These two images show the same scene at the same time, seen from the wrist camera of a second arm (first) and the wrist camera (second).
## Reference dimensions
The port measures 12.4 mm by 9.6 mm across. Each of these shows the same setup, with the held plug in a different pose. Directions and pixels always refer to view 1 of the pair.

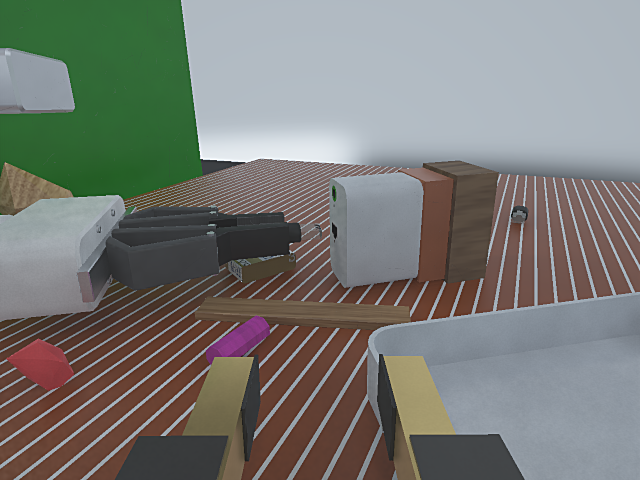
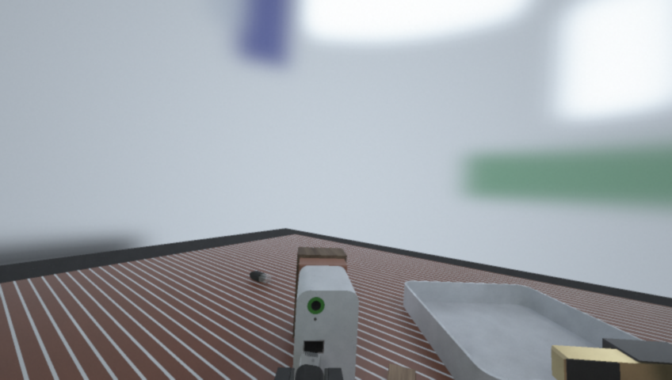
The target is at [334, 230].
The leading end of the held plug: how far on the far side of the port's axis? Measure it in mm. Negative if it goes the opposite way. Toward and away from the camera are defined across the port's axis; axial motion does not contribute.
2.2

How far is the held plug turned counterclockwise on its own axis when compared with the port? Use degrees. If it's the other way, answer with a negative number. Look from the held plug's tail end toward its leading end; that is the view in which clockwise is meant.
-8

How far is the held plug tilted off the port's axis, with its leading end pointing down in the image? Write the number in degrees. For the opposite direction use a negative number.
2

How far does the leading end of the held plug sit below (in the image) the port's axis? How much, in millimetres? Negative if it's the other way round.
-0.6
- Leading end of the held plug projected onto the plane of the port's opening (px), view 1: [333, 229]
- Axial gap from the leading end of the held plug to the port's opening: 9.9 mm

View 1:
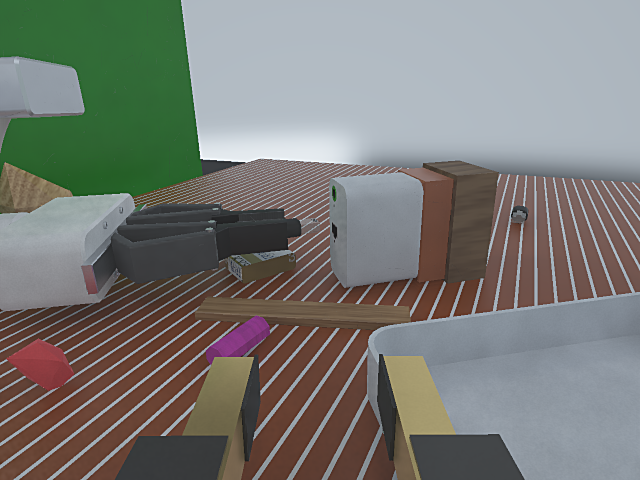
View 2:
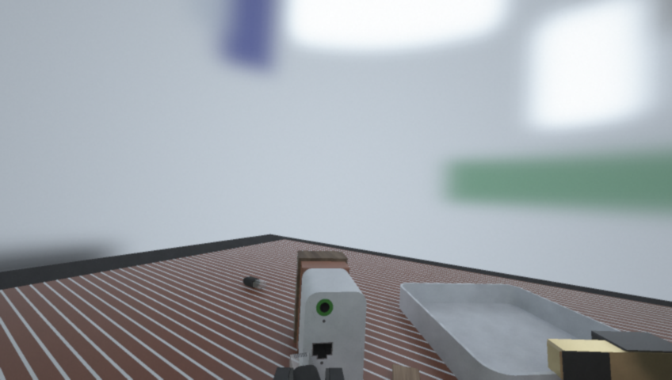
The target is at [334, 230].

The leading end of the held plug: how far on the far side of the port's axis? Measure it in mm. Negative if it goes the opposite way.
14.0

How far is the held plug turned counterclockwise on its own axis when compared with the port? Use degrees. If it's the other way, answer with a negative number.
0

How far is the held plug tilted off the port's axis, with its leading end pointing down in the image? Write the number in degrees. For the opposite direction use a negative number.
-2

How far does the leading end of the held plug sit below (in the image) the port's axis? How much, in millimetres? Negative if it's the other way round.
-5.6
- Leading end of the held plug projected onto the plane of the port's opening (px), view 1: [328, 222]
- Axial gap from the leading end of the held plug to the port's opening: 8.9 mm

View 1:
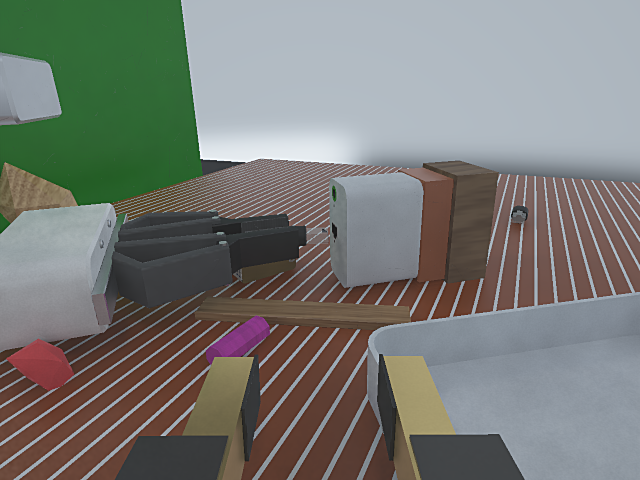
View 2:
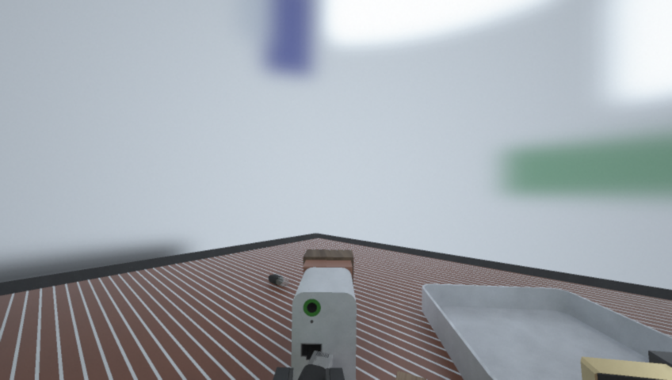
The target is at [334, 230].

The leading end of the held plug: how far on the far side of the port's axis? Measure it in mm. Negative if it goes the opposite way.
-7.5

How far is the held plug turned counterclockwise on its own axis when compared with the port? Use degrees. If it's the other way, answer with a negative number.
-2

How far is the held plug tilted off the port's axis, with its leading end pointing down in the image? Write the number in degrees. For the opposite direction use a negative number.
4

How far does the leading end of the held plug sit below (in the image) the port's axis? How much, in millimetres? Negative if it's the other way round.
2.7
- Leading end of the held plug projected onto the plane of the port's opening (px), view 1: [337, 233]
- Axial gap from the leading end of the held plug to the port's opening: 7.2 mm

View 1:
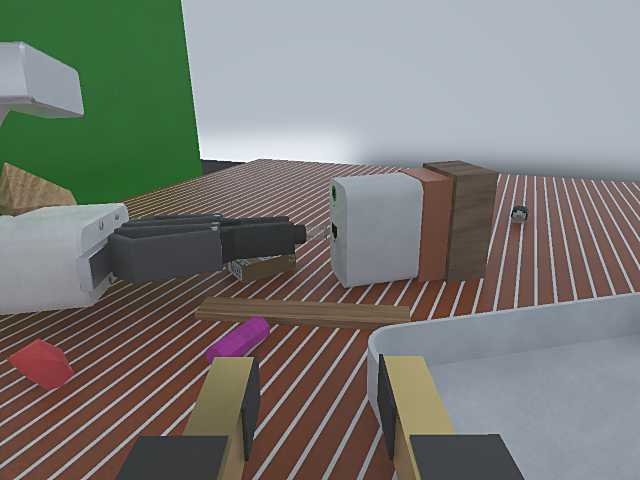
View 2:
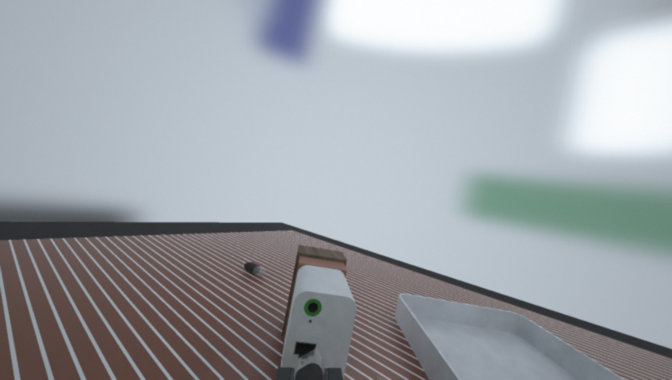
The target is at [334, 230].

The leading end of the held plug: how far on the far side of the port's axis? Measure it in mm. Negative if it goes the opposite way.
-3.2

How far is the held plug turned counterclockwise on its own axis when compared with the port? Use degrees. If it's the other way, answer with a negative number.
38

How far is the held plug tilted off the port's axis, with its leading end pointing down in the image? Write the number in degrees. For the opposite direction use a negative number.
2

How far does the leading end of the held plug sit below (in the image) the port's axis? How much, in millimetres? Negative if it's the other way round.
1.1
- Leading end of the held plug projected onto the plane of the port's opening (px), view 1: [335, 231]
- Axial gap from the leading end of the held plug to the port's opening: 7.5 mm
